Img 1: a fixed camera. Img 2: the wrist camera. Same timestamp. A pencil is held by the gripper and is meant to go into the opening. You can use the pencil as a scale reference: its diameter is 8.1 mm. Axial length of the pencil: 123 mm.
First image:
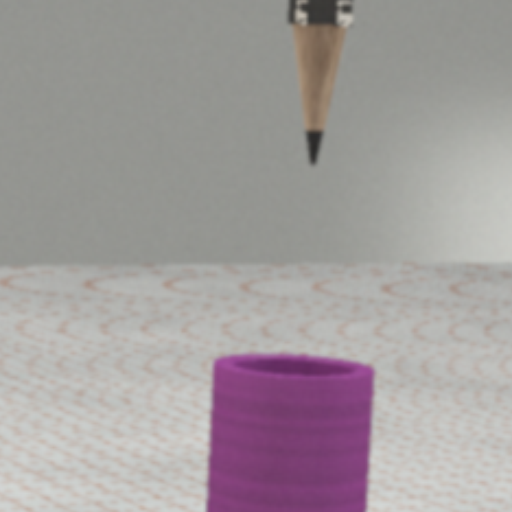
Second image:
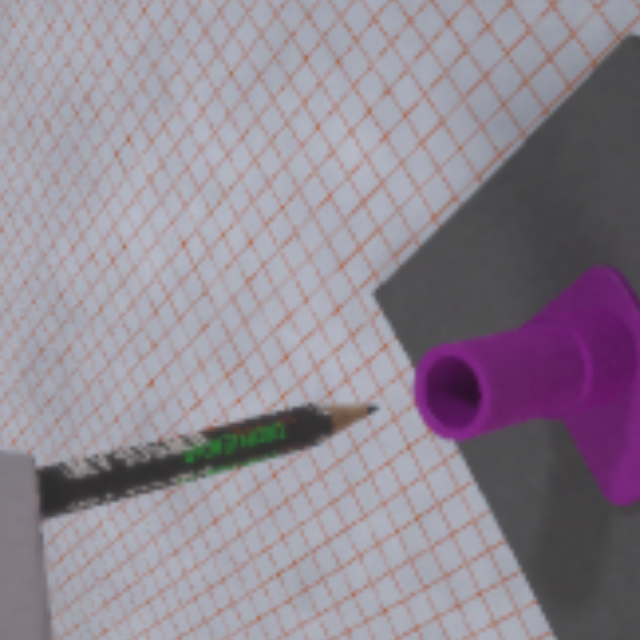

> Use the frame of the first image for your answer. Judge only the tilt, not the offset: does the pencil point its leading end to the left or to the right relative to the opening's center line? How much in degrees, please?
0°
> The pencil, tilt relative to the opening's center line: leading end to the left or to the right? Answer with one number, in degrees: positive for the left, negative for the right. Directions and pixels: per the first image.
0
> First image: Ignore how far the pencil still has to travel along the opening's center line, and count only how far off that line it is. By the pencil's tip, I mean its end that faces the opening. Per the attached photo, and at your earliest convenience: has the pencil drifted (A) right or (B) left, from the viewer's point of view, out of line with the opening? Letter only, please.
A
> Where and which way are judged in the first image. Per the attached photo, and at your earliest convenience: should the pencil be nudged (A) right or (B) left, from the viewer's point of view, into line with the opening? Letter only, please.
B
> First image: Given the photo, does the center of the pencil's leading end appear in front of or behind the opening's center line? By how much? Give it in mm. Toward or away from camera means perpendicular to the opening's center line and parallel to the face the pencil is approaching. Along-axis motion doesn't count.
in front, 1.6 mm
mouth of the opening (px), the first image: [293, 365]
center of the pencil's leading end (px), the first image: [312, 164]
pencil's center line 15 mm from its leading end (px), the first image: [318, 46]
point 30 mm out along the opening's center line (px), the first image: [305, 135]
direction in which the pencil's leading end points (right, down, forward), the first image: [-0.03, 0.99, 0.14]
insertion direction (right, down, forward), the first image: [-0.04, 0.99, 0.10]
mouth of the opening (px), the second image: [450, 393]
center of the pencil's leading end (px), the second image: [377, 407]
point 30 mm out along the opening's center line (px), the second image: [359, 415]
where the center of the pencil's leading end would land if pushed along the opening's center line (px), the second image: [456, 388]
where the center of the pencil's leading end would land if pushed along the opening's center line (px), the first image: [302, 367]
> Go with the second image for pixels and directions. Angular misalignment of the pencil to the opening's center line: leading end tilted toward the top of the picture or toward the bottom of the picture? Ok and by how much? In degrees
up, 1°
